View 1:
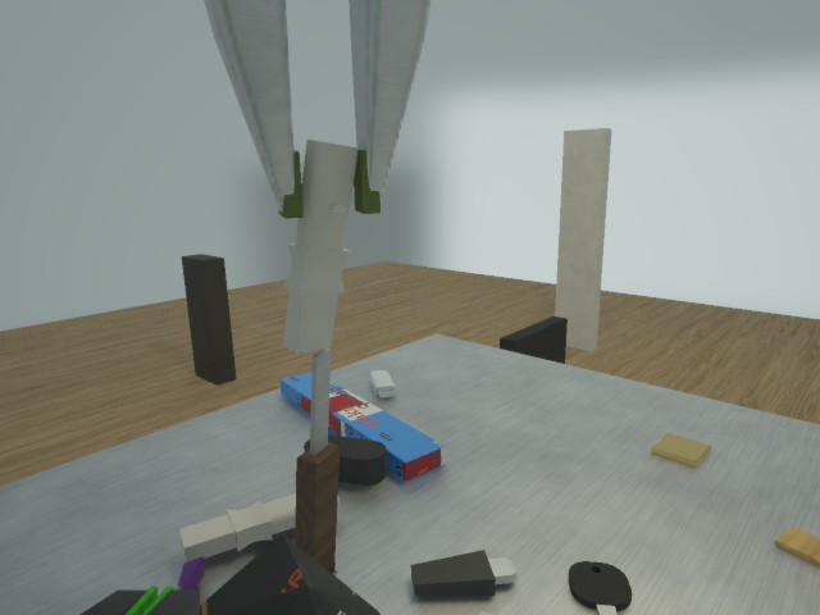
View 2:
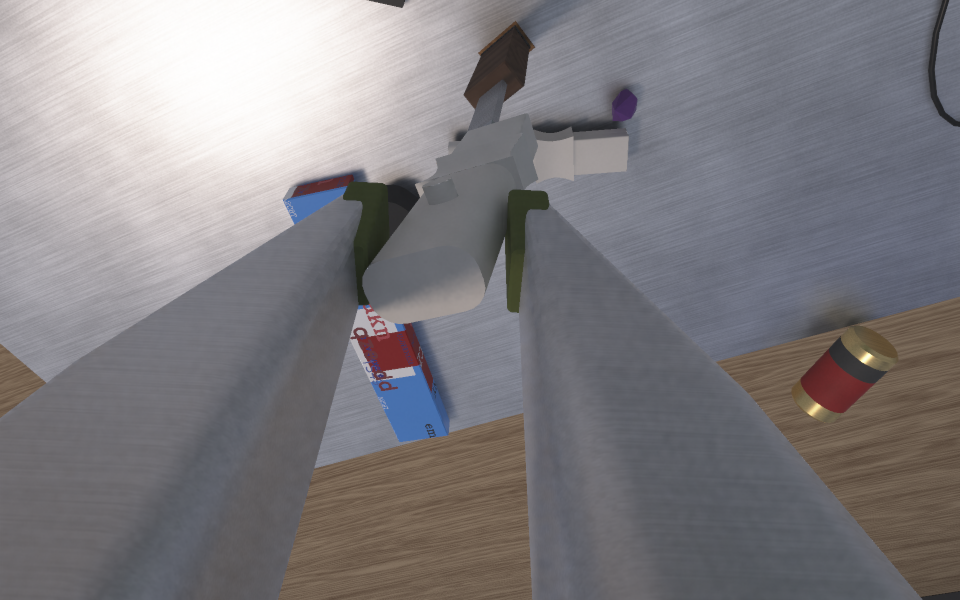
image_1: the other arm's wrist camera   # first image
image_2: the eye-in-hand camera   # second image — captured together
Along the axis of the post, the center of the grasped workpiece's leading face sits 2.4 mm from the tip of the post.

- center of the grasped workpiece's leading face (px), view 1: [307, 346]
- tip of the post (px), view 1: [321, 351]
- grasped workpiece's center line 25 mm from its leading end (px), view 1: [314, 285]
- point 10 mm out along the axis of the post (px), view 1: [322, 327]
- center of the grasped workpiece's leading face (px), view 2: [502, 139]
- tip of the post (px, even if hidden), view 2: [480, 134]
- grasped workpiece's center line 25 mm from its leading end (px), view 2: [485, 171]
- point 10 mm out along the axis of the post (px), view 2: [476, 147]
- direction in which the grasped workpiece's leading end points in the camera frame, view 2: [0.18, -0.50, 0.84]
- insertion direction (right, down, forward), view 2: [0.09, -0.54, 0.84]
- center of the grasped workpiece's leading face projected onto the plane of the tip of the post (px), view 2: [503, 136]
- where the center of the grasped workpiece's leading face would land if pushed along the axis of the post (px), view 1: [306, 352]

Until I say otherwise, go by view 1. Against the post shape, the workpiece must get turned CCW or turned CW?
CCW

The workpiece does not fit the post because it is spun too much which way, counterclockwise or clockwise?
clockwise

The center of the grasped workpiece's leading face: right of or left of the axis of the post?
left

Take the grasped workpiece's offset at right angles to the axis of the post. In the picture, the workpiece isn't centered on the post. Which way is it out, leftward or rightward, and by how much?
Leftward, 6 mm

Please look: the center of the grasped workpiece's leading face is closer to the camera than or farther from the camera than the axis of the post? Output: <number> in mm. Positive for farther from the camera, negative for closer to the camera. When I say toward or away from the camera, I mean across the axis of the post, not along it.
-1

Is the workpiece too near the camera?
Yes

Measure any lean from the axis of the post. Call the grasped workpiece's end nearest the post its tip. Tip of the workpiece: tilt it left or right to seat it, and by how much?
Right by 6°

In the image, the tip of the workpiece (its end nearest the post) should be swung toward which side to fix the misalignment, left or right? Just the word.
right

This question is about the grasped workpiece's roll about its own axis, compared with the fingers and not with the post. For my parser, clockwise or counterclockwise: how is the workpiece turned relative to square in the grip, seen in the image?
counterclockwise

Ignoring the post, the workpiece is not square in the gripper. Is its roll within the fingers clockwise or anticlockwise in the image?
Anticlockwise

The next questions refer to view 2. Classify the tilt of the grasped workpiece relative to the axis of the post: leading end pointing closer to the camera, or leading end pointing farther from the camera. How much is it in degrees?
1° farther

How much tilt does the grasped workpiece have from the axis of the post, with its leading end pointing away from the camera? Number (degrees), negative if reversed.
1
